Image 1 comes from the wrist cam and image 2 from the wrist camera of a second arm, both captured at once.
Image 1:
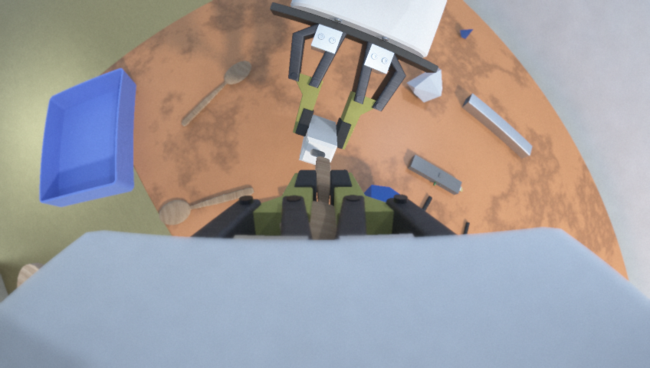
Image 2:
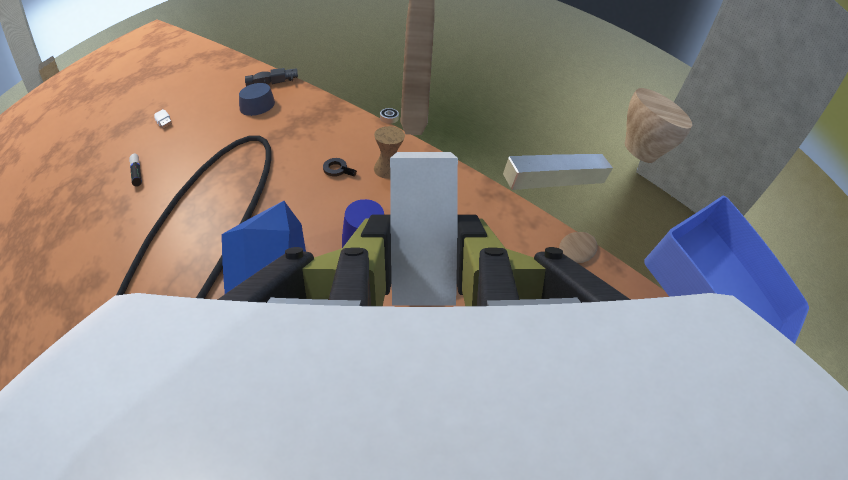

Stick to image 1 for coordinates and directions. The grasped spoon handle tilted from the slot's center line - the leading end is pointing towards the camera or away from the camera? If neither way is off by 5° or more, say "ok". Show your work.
Leading end at x=323, y=158
50 mm back along its center line: x=323, y=183
If it were straight, that would be at x=321, y=205
The difference has a component of 20.5 px towards the camera
At about 1.71 px/mm, that's 20.5 / 1.71 = 12.0 mm
Its rear end leans asin(12.0 / 50) = 14° that way, so its leading end points away from the camera
Answer: away
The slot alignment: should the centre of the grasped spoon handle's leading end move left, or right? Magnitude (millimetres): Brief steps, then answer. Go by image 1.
Leading end at x=323, y=158, slot at x=317, y=153
Gap along the axis ≈ 6.4 mm
Pushed straight in, it lands at x=323, y=154
Its miss has a component of 5.7 px right
Scale that way ≈ 1.51 px/mm
Offset = 5.7 / 1.51 = 3.8 mm
Answer: left, 3.8 mm
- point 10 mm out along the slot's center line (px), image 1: x=317, y=160
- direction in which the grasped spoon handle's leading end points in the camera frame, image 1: [-0.01, -0.32, 0.95]
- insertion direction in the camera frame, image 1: [0.01, -0.53, 0.85]
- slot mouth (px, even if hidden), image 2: x=424, y=153
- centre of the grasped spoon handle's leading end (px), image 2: x=413, y=134
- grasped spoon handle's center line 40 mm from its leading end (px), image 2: x=420, y=16
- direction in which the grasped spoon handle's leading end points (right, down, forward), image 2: [-0.06, 0.93, 0.37]
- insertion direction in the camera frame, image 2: [0.00, 0.99, 0.15]
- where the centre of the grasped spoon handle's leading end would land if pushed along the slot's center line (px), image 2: x=413, y=153
